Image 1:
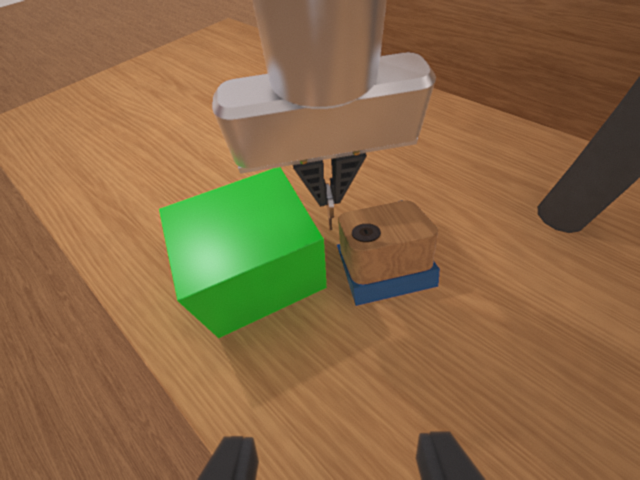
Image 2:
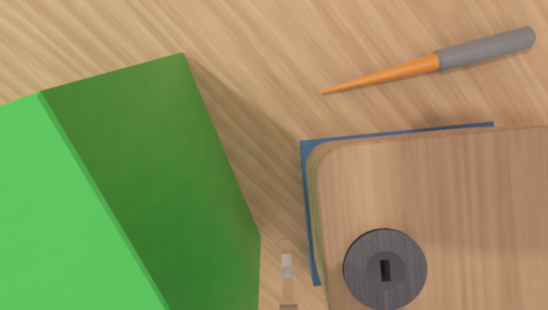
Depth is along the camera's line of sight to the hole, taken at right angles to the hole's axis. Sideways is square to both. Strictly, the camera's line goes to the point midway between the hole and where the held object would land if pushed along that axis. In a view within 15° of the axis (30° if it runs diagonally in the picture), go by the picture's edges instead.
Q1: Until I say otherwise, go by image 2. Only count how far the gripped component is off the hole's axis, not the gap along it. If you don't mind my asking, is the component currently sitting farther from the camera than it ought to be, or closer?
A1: closer

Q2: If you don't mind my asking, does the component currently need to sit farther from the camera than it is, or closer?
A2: farther

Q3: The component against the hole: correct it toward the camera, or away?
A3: away

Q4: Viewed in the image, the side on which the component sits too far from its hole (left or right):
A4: Left

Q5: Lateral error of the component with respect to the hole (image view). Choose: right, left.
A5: Left

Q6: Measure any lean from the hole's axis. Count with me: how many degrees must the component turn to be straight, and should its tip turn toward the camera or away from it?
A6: 20 degrees, away from the camera.

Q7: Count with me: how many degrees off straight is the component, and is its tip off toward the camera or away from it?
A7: 20 degrees, toward the camera.

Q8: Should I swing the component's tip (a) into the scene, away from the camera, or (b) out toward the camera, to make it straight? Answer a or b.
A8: a
